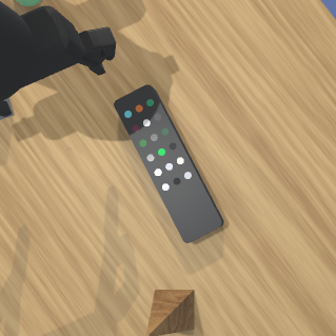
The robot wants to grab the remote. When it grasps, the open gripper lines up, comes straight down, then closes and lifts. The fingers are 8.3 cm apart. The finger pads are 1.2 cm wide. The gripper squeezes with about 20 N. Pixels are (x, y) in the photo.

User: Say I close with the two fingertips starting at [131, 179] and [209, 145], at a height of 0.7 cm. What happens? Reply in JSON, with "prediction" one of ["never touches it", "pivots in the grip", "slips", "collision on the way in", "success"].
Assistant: {"prediction": "success"}
